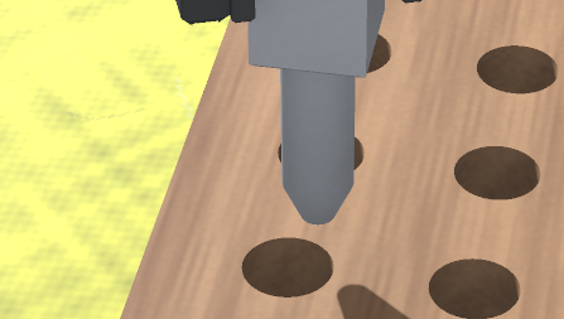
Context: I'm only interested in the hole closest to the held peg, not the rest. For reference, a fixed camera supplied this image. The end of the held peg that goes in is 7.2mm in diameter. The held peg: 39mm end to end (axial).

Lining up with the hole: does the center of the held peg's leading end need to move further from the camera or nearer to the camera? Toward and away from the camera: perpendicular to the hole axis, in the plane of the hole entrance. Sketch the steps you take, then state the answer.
Tip at (317, 213), hole at (287, 267)
Gap along the axis ≈ 4.7 mm
Pushed straight in, it lands at (317, 249)
Its miss has a component of 17.5 px further from the camera
Scale that way ≈ 6.38 px/mm
Offset = 17.5 / 6.38 = 2.7 mm
Answer: Nearer

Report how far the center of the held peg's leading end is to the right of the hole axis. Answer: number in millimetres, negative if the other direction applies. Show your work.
Tip at (317, 213), hole at (287, 267)
Gap along the axis ≈ 4.7 mm
Pushed straight in, it lands at (317, 249)
Its miss has a component of 30.2 px to the right
Scale that way ≈ 9.84 px/mm
Offset = 30.2 / 9.84 = 3.1 mm
Answer: 3.1

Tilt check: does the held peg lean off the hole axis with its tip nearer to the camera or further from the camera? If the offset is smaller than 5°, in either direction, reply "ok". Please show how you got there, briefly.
If it were straight, the held peg would be seen about 50° from end-on
It's seen about 50° from end-on
Its rear end leans 50 - 50 = 0°
Answer: ok
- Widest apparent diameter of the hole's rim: 92 px
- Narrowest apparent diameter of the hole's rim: 59 px
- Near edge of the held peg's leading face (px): (318, 224)
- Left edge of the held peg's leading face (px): (300, 213)
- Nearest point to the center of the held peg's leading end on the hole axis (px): (287, 231)
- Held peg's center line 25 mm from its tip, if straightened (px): (317, 9)
